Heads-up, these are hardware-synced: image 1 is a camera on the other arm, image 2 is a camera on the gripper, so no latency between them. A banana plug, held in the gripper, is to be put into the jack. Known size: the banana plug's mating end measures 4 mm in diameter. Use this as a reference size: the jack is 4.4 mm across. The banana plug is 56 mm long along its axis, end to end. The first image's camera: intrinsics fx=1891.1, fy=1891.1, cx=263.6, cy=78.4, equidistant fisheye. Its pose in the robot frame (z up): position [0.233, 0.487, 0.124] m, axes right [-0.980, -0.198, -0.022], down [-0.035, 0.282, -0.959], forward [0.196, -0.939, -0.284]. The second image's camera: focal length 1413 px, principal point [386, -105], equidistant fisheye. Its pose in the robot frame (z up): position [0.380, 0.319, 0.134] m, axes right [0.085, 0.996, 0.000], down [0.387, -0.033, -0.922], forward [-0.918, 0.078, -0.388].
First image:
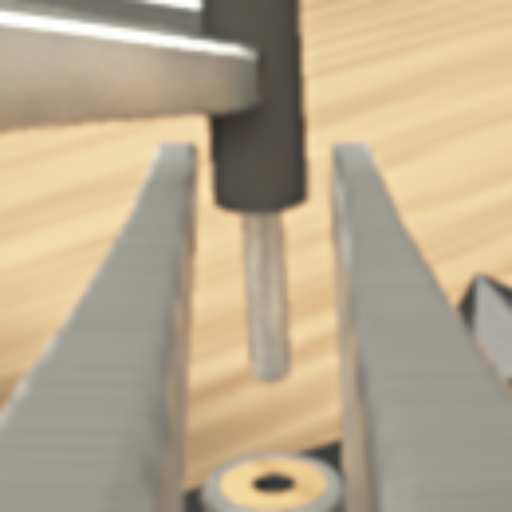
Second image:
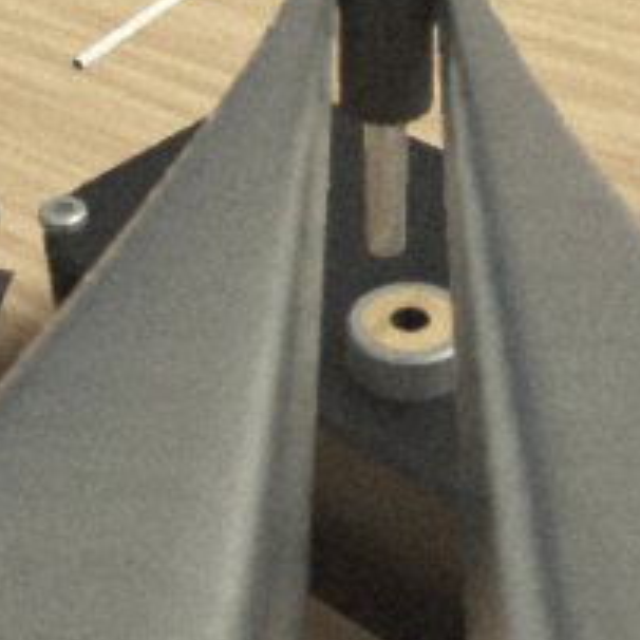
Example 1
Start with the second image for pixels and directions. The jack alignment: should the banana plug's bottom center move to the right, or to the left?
Right
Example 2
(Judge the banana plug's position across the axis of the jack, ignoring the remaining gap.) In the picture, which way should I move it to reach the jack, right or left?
right
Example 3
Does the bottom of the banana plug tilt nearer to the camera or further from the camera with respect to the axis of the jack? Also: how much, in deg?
1.8 deg further
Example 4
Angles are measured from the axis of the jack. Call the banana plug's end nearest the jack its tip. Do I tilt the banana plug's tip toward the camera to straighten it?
Yes.
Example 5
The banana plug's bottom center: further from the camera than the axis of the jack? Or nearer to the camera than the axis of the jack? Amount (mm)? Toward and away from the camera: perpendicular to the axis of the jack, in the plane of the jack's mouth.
0.8 mm nearer
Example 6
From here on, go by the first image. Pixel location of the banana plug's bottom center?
[271, 377]
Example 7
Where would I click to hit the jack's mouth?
[273, 484]
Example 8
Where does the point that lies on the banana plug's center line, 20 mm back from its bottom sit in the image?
[260, 177]
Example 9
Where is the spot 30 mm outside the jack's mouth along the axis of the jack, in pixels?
[266, 189]
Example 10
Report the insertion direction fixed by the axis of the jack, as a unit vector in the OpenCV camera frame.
[0.02, 0.96, 0.28]
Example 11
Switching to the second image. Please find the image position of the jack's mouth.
[410, 319]
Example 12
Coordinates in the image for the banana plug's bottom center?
[385, 248]
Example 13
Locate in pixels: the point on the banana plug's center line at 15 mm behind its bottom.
[385, 126]
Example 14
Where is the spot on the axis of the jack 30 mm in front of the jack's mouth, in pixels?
[412, 75]
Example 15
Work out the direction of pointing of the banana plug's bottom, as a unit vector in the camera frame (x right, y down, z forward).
[0.00, 0.91, 0.42]
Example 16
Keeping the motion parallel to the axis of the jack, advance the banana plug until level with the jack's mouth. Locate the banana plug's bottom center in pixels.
[385, 324]
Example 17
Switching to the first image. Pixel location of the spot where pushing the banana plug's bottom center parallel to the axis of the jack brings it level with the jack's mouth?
[273, 470]
